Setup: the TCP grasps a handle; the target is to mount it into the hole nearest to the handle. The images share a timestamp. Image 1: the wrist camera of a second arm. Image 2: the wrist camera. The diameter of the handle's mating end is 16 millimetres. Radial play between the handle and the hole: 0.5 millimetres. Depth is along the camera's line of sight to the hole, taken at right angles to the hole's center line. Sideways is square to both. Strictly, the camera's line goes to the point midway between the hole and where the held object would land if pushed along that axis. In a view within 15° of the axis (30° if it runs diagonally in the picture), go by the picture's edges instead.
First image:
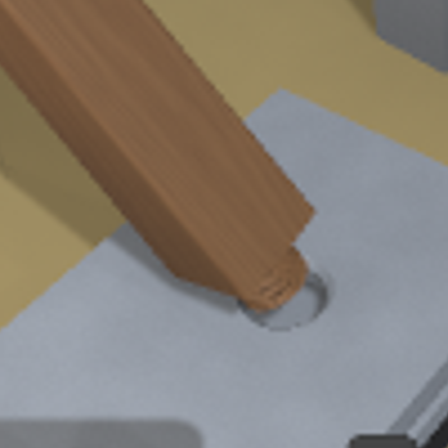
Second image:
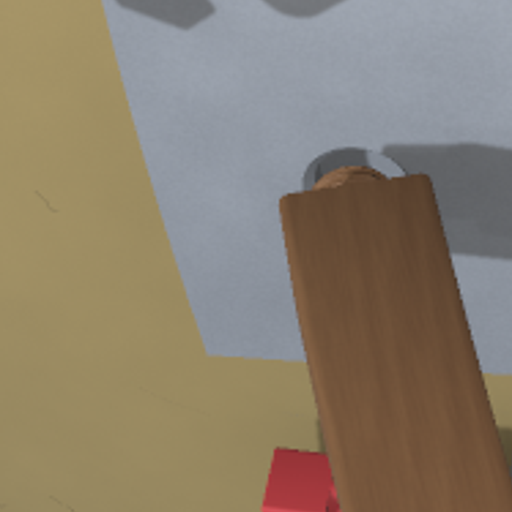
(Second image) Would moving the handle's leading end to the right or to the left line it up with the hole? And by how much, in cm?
0.1 cm right
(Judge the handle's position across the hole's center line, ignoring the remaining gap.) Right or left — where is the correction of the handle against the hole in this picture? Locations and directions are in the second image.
Right
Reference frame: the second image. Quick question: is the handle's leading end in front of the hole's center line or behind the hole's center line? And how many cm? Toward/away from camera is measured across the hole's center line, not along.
0.2 cm in front
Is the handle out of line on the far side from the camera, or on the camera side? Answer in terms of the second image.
On the camera side, 2 mm.
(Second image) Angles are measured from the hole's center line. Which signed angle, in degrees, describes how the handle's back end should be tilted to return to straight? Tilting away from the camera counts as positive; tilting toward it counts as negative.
+16°
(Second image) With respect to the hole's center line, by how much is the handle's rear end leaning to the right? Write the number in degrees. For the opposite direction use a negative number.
15
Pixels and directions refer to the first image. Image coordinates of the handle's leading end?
[276, 282]
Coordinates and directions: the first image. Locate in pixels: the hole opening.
[285, 291]
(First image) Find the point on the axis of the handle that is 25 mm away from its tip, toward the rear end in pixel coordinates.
[210, 202]
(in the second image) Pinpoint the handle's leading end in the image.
[351, 203]
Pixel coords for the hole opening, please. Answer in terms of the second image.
[359, 192]
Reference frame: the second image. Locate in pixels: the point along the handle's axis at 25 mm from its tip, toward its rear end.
[371, 292]
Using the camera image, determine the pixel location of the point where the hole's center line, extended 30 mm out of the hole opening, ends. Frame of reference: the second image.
[325, 325]
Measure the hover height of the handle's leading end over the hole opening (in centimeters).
0.5
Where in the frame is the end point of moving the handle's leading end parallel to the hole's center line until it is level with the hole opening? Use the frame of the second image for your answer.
[357, 182]
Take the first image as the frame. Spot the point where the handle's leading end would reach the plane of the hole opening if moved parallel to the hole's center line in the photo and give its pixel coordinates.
[280, 298]
